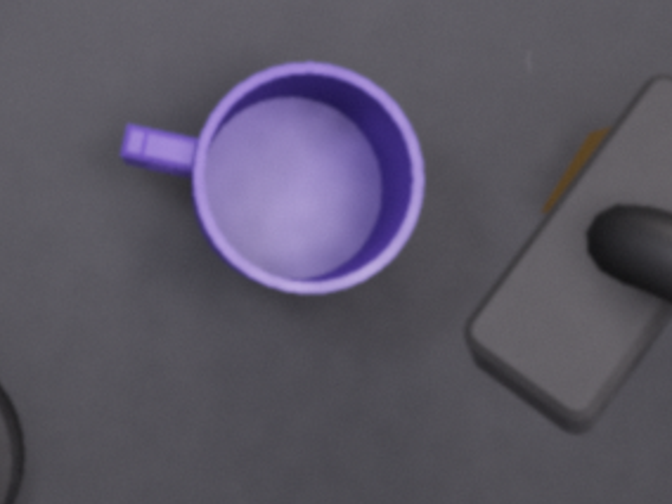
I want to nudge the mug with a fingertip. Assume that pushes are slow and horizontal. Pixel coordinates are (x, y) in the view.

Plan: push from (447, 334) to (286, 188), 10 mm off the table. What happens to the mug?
It slides along with almost no turn.
